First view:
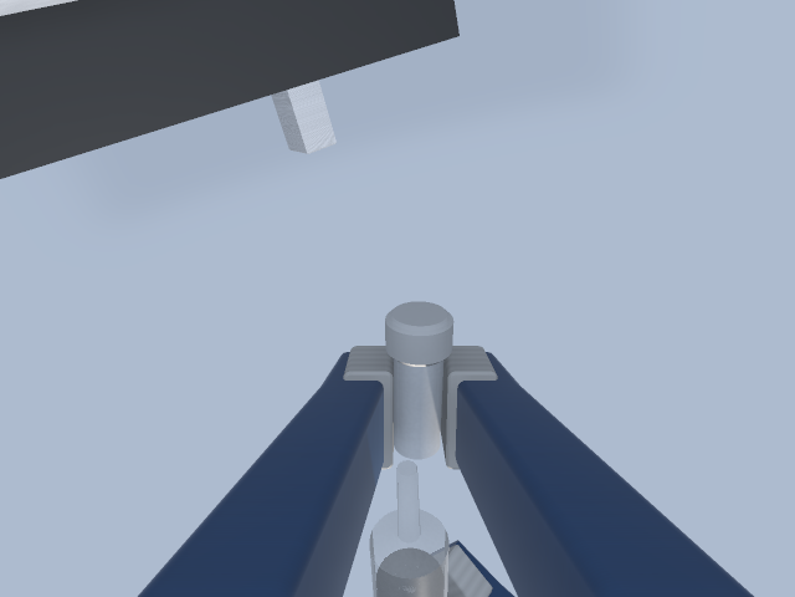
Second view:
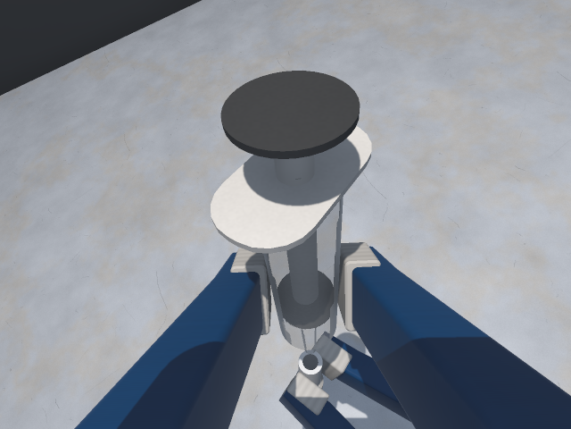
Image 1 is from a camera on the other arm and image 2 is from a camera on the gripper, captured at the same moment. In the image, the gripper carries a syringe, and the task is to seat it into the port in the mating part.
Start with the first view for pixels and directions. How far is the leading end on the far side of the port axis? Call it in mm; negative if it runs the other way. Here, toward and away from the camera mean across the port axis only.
1
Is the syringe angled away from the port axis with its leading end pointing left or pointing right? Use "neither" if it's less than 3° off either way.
neither
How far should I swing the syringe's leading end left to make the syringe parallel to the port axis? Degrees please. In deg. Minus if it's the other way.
-1
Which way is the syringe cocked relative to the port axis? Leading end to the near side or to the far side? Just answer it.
near side
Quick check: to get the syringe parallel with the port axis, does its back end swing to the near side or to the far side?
near side
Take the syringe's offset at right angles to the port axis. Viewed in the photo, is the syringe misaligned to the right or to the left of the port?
Left
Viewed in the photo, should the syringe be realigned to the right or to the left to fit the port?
Right
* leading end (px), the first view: (407, 467)
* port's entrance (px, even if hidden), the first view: (416, 443)
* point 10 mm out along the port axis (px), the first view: (416, 478)
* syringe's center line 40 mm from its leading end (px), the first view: (410, 581)
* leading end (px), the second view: (310, 348)
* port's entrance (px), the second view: (310, 361)
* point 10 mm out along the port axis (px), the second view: (310, 353)
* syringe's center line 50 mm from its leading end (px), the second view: (304, 283)
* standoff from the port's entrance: 8 mm
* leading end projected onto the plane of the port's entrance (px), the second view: (309, 355)
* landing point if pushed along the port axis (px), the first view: (407, 438)
